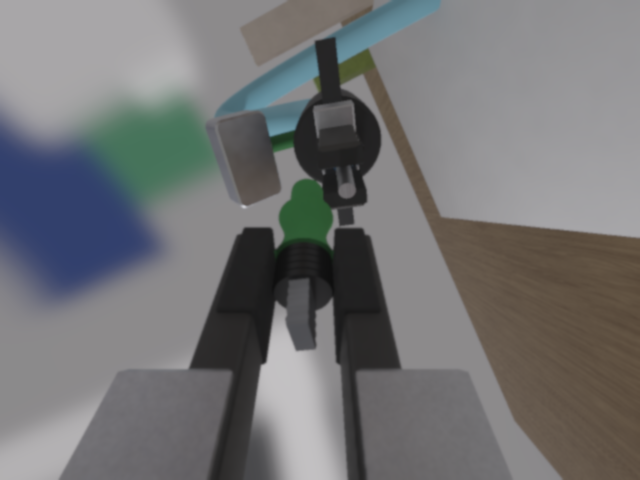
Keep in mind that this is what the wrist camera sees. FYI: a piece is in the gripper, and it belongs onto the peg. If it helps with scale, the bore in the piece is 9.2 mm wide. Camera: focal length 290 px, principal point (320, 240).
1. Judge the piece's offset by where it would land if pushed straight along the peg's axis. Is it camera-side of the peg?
Yes.

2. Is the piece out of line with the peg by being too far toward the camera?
Yes

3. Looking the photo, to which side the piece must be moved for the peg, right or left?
Right

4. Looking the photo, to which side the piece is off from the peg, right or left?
Left
